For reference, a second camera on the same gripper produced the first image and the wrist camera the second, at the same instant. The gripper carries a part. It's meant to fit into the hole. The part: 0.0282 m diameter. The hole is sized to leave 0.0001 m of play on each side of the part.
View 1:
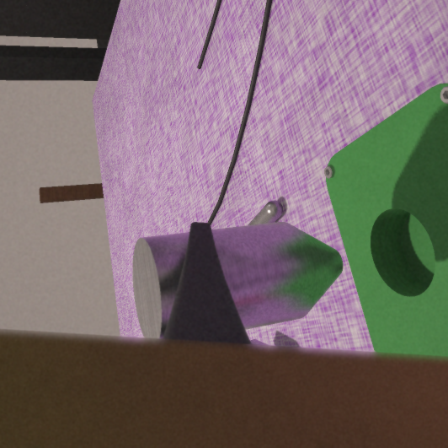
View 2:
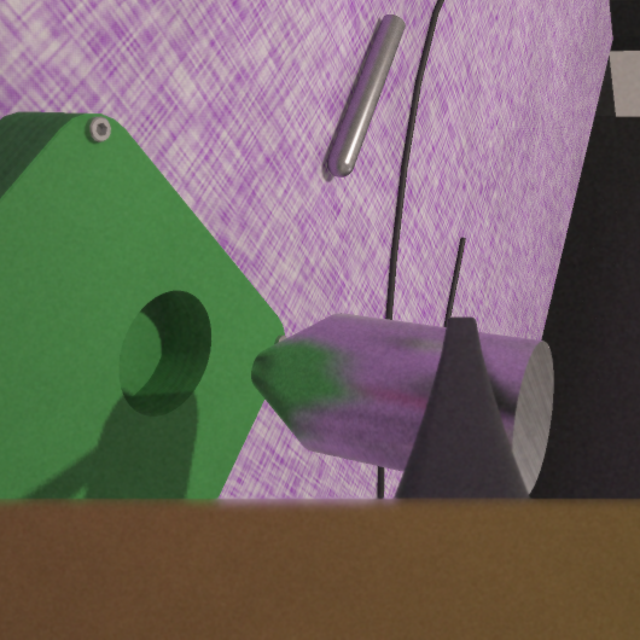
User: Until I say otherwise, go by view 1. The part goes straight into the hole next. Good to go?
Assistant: Yes. It's lined up and straight, so slide it straight in.
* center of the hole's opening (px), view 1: (400, 251)
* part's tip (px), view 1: (334, 262)
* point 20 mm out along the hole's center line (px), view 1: (350, 259)
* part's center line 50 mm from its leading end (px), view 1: (182, 285)
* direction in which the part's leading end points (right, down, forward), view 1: [0.93, -0.04, 0.36]
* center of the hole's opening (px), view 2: (168, 352)
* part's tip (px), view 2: (263, 369)
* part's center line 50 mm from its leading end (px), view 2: (481, 408)
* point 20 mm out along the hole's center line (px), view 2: (240, 365)
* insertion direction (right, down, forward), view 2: [-0.93, -0.06, 0.36]
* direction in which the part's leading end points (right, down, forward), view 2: [-0.93, -0.06, 0.36]
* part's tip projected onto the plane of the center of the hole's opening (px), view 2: (169, 352)
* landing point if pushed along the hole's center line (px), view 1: (400, 252)
